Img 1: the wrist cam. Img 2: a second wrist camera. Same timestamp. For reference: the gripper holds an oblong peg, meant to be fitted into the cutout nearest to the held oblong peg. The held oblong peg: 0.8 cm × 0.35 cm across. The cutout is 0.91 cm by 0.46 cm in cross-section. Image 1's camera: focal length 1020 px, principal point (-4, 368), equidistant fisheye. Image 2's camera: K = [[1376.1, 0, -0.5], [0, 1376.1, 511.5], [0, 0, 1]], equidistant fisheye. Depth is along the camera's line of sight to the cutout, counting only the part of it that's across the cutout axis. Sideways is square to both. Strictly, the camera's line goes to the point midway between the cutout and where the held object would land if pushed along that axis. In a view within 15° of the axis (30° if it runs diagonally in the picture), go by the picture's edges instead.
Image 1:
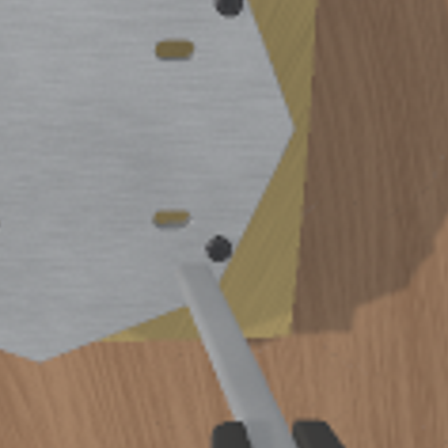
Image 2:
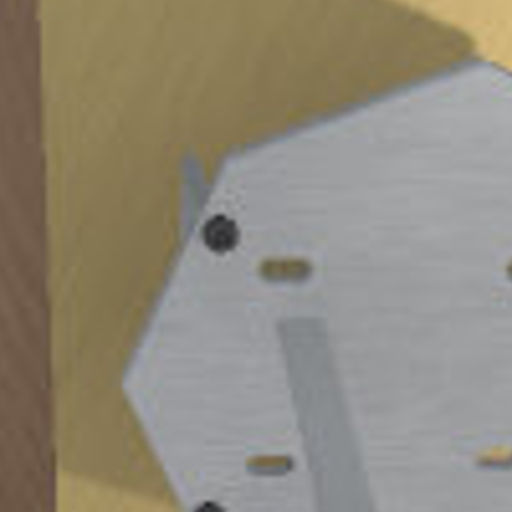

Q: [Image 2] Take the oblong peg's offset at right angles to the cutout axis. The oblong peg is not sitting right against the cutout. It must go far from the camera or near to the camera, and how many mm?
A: Far from the camera, by 2.3 mm.
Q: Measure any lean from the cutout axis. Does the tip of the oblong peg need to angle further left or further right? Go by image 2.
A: Further left
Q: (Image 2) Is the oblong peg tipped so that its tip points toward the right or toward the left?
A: Its tip points toward the right.
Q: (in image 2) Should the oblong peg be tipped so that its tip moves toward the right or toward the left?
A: Its tip should move toward the left.
